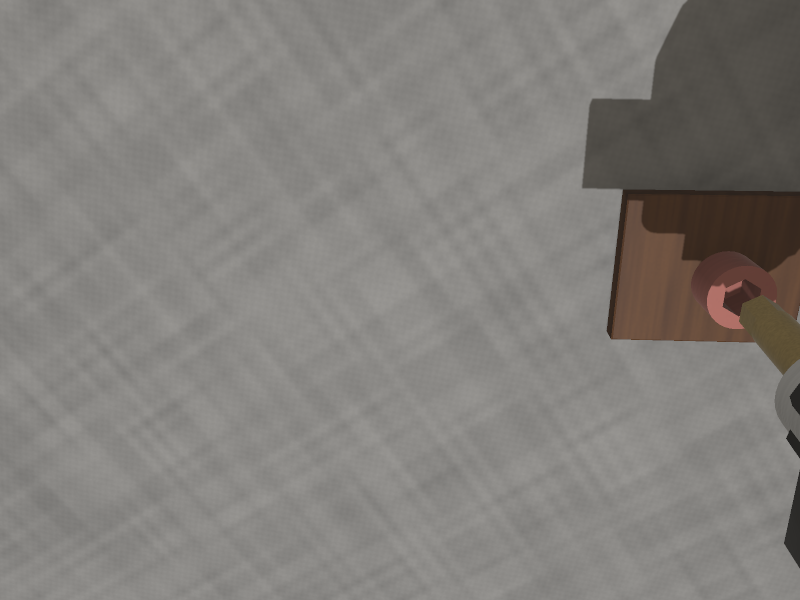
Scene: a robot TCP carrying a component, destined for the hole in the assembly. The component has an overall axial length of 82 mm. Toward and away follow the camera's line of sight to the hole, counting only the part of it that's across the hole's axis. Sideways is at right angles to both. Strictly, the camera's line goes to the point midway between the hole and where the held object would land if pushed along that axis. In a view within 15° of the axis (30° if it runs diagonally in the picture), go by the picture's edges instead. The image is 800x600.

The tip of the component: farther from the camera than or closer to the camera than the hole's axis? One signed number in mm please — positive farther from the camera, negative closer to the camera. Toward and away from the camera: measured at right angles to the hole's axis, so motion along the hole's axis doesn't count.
-0.1
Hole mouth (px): (741, 297)
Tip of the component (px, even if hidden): (757, 312)
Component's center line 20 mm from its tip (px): (791, 348)
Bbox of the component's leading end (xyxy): [741, 297, 774, 326]
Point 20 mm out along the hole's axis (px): (775, 328)
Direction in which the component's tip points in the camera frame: [0.09, -0.39, 0.92]
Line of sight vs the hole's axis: 30.1°
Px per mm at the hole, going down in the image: 4.1
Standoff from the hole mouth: 10.0 mm
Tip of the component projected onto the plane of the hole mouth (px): (741, 297)
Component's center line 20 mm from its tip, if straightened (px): (795, 346)
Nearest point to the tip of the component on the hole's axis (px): (757, 312)
